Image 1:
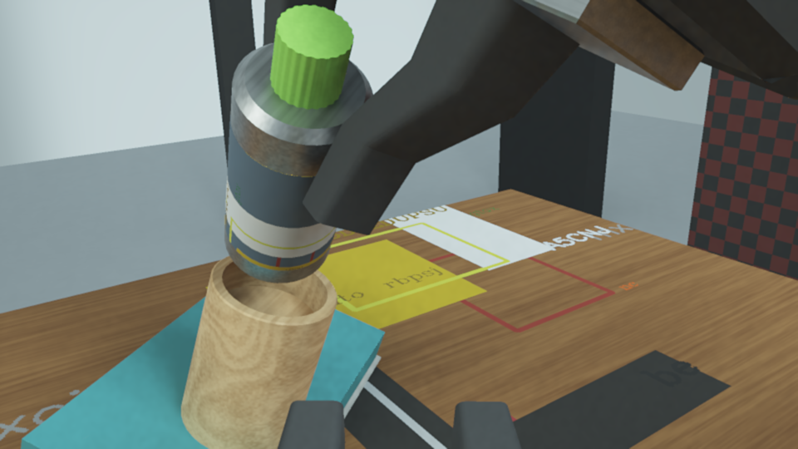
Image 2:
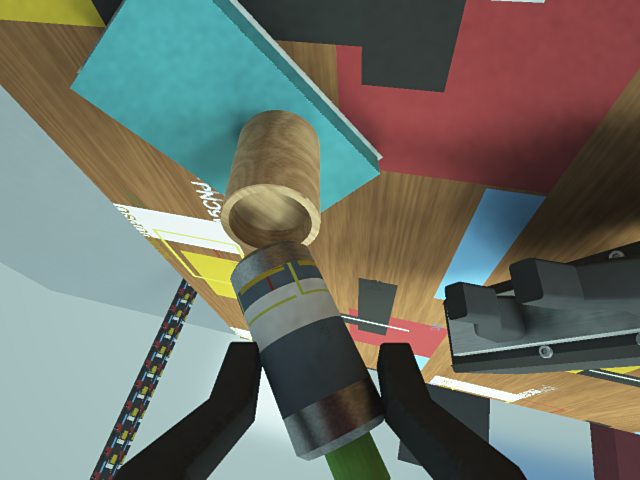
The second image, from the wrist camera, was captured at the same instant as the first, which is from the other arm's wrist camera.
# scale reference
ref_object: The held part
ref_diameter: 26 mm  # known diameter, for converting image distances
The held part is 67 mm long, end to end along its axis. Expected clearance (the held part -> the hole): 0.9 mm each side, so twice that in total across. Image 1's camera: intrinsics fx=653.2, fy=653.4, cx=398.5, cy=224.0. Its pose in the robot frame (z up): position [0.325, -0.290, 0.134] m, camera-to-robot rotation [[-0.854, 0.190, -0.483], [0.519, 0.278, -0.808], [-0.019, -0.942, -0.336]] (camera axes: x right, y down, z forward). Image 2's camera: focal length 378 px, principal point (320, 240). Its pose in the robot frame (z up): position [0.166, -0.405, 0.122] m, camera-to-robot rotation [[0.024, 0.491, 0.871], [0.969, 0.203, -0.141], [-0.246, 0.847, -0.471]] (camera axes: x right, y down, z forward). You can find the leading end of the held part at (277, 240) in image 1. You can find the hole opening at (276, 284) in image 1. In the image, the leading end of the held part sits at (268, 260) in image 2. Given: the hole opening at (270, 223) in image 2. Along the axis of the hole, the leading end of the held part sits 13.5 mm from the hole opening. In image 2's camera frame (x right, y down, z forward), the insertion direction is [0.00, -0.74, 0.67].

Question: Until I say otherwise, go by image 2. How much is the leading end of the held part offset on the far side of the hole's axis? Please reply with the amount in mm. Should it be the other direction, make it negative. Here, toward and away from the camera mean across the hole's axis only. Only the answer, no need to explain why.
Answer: 2.8
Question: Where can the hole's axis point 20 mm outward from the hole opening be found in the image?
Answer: (264, 271)
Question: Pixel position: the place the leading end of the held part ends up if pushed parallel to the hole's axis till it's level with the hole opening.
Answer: (271, 229)
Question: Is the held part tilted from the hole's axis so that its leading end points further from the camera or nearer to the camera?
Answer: nearer
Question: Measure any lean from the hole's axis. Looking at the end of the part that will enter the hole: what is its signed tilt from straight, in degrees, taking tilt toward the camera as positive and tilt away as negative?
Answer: 13°
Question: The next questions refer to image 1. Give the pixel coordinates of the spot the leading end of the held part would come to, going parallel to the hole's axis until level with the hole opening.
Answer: (265, 285)
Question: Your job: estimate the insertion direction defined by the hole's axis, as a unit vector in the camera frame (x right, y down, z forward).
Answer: [-0.30, 0.86, 0.41]
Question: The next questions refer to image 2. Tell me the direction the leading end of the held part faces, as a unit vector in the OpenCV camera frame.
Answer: [-0.42, -0.82, 0.39]
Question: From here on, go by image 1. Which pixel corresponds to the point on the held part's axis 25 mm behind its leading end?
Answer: (288, 181)
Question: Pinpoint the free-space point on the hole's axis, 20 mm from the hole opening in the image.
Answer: (294, 218)
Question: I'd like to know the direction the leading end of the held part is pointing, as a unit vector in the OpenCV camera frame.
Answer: [-0.24, 0.54, 0.80]
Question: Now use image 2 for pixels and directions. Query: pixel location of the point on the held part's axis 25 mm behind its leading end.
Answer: (299, 333)
